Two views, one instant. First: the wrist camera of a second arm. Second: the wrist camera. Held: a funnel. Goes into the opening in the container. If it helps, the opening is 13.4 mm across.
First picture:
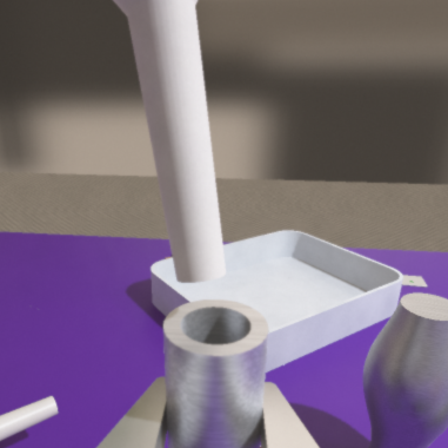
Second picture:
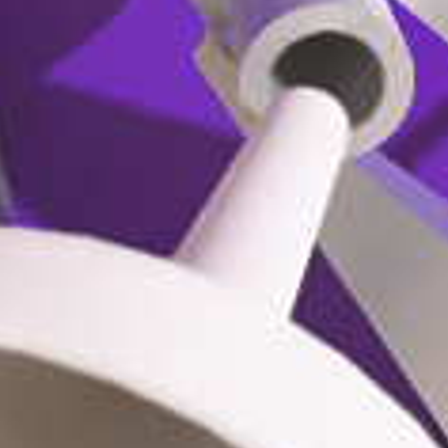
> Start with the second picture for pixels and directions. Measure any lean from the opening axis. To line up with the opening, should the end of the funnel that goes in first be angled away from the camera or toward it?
toward
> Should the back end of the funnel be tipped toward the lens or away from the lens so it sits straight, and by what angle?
Away from the lens, 6°
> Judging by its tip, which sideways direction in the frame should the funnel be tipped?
Left
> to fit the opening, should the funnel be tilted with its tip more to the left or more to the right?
left
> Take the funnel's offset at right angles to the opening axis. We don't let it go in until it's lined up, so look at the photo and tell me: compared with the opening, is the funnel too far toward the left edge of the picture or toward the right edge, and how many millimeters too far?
Toward the left edge, 3.4 mm
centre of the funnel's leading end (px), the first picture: (201, 276)
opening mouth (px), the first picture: (215, 324)
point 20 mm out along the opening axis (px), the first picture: (217, 223)
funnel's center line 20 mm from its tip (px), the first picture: (184, 167)
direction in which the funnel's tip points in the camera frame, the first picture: [0.15, 0.98, 0.16]
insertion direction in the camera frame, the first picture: [0.01, 0.92, 0.40]
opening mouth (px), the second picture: (325, 84)
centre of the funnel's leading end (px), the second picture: (305, 127)
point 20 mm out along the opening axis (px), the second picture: (349, 163)
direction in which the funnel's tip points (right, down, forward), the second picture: [0.37, -0.36, 0.86]
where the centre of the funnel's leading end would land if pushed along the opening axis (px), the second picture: (297, 93)
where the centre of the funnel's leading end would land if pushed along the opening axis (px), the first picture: (201, 318)
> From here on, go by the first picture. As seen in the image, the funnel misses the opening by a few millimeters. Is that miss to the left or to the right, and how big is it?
To the left, 2.8 mm
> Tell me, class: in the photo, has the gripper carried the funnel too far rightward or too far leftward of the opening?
It has carried it too far leftward.
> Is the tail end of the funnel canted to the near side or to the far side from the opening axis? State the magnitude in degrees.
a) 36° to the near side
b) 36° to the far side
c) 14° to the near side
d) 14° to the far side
d
